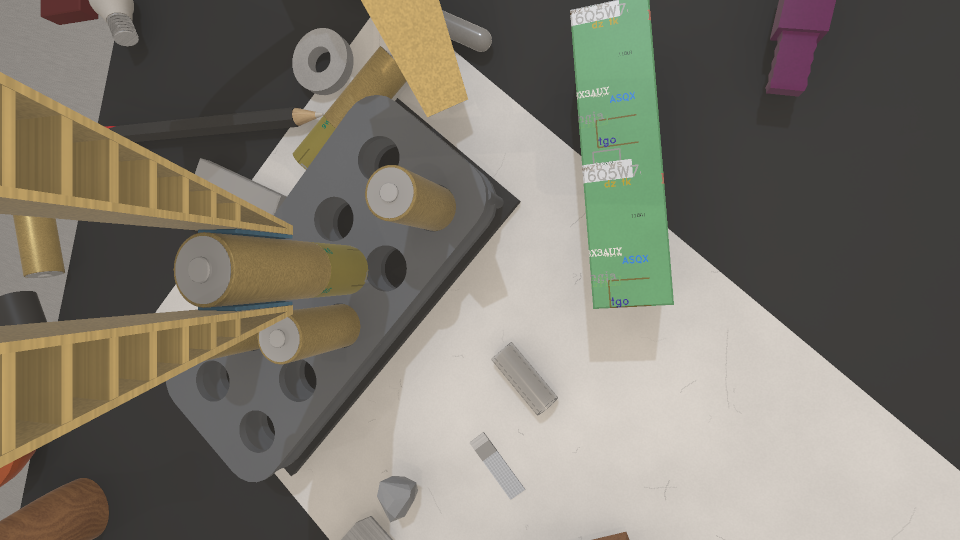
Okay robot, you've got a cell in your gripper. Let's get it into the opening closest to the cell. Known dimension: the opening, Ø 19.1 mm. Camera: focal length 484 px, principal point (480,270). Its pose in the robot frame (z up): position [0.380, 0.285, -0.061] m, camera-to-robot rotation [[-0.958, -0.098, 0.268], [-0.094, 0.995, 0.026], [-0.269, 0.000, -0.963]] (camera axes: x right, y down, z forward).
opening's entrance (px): (385,268)
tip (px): (346,269)
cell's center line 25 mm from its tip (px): (304,269)
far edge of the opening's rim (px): (364,268)
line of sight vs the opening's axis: 27 degrees
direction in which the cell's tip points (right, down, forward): [0.27, 0.00, 0.96]
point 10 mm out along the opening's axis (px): (373,268)
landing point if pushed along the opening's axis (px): (375,269)
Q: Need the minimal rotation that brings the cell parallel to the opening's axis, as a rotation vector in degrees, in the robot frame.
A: [0, 0, 0]
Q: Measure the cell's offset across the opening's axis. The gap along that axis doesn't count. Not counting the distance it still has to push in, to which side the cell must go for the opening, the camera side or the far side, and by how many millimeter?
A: To the camera side, 4.5 mm.
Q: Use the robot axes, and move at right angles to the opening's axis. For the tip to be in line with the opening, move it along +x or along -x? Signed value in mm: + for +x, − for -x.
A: -4.4
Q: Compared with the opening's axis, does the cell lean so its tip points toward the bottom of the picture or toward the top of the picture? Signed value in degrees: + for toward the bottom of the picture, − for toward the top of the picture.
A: 0
